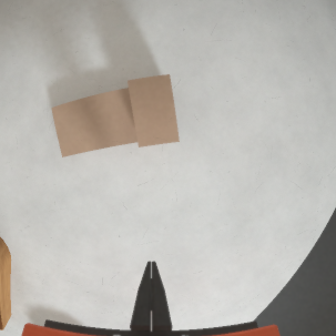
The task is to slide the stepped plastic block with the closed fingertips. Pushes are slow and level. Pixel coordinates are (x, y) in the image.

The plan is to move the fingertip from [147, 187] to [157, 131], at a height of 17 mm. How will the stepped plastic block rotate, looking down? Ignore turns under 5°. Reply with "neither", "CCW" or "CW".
CCW
